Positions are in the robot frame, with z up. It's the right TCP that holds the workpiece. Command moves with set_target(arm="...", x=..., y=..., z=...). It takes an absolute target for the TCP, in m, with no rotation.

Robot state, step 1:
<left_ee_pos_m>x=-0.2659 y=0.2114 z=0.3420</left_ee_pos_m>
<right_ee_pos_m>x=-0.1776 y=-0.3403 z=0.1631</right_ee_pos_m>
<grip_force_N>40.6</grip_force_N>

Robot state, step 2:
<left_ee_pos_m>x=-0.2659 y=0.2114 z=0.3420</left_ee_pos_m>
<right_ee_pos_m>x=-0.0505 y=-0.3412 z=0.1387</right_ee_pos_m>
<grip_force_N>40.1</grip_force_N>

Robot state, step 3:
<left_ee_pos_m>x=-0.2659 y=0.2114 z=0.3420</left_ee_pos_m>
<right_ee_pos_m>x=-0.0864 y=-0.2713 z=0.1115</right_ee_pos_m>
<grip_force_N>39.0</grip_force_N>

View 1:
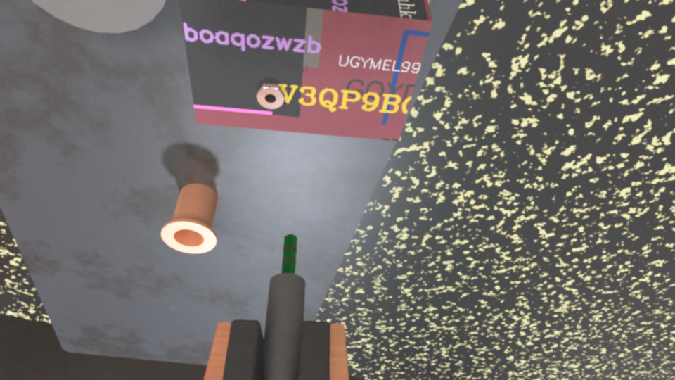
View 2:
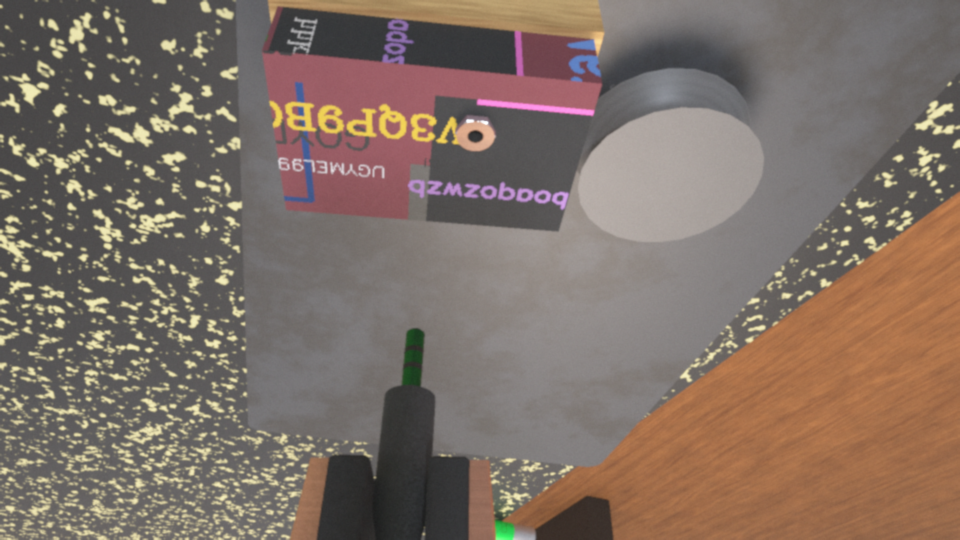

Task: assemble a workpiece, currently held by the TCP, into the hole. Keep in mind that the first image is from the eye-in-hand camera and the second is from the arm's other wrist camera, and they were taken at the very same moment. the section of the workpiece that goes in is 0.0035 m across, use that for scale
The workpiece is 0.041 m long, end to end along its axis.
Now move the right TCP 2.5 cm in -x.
set_target(arm="right", x=-0.1114, y=-0.2713, z=0.1115)

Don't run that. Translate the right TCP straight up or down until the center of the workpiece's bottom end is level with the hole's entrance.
set_target(arm="right", x=-0.0864, y=-0.2713, z=0.0537)
